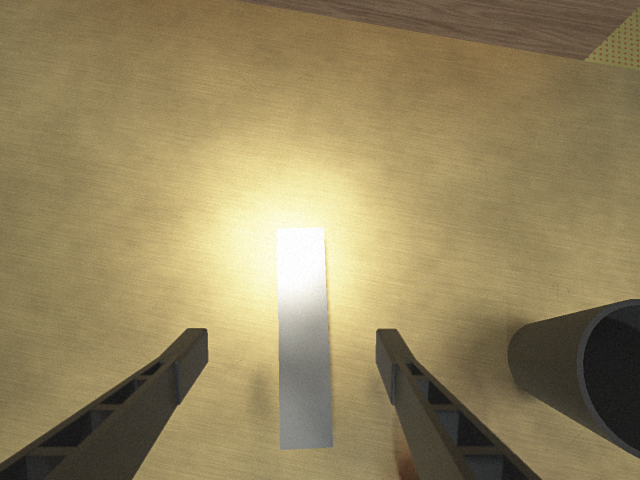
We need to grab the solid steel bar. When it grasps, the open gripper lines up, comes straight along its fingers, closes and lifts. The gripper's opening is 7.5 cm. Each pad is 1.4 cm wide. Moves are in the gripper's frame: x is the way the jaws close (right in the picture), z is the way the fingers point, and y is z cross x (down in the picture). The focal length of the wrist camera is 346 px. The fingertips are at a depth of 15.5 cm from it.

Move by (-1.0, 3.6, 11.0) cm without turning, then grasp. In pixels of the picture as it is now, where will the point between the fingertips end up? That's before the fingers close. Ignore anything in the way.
(288, 330)

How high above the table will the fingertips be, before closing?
1.2 cm

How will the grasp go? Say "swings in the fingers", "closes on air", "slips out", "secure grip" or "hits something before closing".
secure grip
